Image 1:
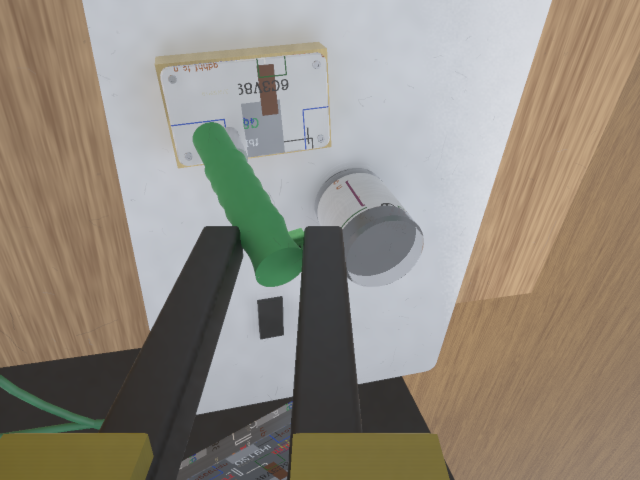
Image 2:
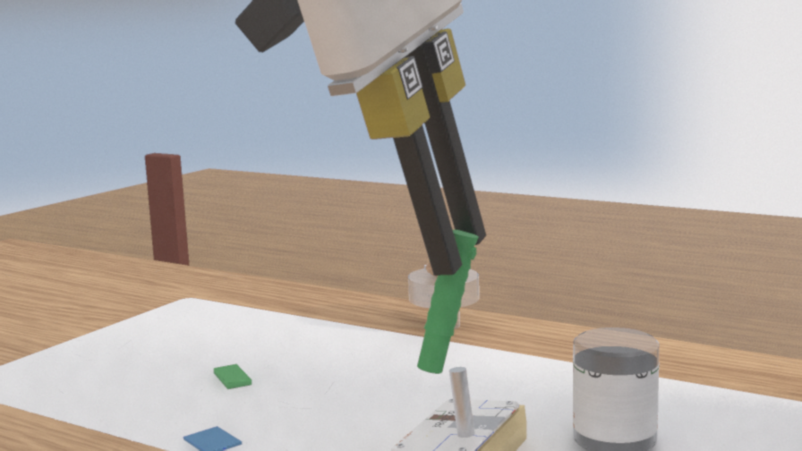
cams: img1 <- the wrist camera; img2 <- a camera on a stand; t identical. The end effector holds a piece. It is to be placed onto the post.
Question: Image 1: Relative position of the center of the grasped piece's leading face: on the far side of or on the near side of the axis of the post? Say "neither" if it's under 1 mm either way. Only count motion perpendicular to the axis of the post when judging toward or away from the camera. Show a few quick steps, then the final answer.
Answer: Image 1: leading end at [209, 137], post at [237, 159]
Image 2: leading end at [429, 369], post at [457, 369]
Let g be the gap along the axis, d the offset away from image 1's camera, and s the offset to the right in image 1
s ≈ -9.0 mm
In image 1 it looks -11.9 mm out along the axis: 0.32 g + 0.95 d + 0.06 s = -11.9
In image 2 it looks 2.0 mm out along the axis: 0.95 g - 0.11 d + 0.29 s = 2.0
Solving: g = 3.3 mm, d = -13.1 mm
So: Near side
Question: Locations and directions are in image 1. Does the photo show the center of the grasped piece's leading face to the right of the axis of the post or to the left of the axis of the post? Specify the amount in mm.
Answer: Left, 9.0 mm
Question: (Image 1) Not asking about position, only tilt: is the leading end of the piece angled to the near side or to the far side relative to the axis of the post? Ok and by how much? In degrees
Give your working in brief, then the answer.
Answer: Leading end at [209, 137]
50 mm back along its center line: [250, 211]
If it were straight, that would be at [217, 178]
The difference has a component of 43.9 px to the far side
At about 2.72 px/mm, that's 43.9 / 2.72 = 16.1 mm
Its back end leans asin(16.1 / 50) = 19° that way, so its leading end points to the near side
So: Near side, 19 degrees
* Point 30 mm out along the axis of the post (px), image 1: [245, 182]
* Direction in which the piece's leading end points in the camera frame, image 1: [-0.44, -0.67, 0.60]
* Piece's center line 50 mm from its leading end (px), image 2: [450, 283]
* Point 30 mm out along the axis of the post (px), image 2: [450, 318]
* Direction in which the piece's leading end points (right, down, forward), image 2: [-0.23, 0.96, 0.14]
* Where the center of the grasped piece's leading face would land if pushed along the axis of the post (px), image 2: [430, 375]
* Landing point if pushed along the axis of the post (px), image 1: [209, 135]
